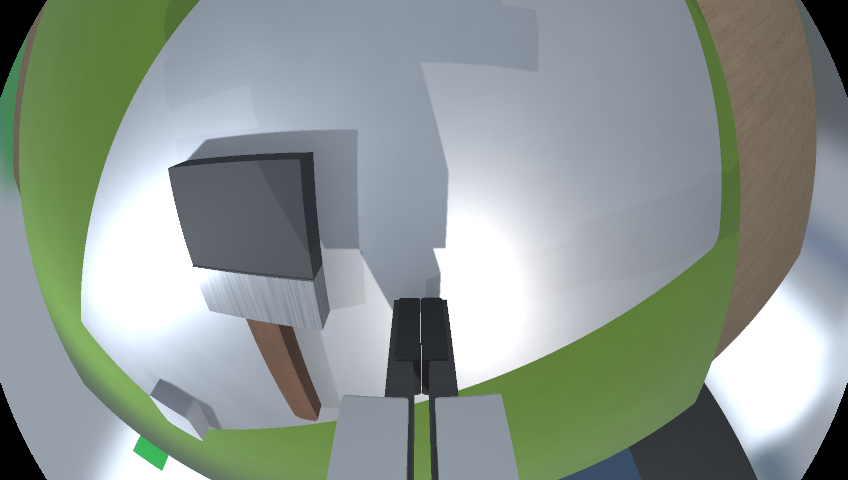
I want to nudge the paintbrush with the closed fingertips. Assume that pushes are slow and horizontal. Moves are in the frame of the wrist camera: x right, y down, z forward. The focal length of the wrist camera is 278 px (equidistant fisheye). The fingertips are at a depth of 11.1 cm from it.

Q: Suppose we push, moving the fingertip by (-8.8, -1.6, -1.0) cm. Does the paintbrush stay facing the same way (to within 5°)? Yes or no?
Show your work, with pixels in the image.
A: The push goes from (420, 318) to (224, 277).
In the image, it goes mostly left.
The center of mass is at (262, 301). Projected to the push's height, it's at (259, 304).
The push's line passes above the center of mass.
Pushing left, above the center of mass, turns it counterclockwise.
Answer: No
